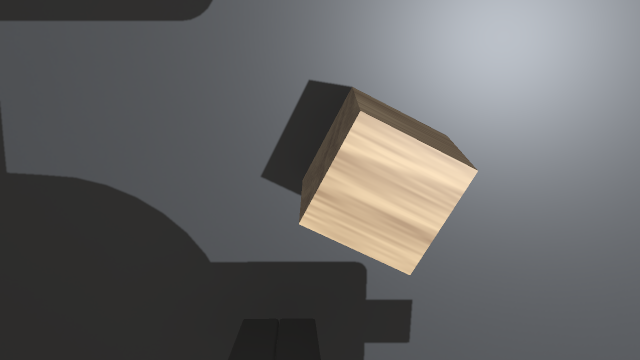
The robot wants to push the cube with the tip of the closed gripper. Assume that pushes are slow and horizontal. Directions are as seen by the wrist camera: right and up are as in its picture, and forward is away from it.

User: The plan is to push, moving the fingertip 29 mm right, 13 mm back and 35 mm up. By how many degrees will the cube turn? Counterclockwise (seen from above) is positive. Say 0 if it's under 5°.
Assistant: 27

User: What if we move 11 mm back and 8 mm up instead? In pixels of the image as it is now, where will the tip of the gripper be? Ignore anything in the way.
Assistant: (276, 329)

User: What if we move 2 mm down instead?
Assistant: (280, 358)

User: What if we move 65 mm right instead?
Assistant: (539, 350)
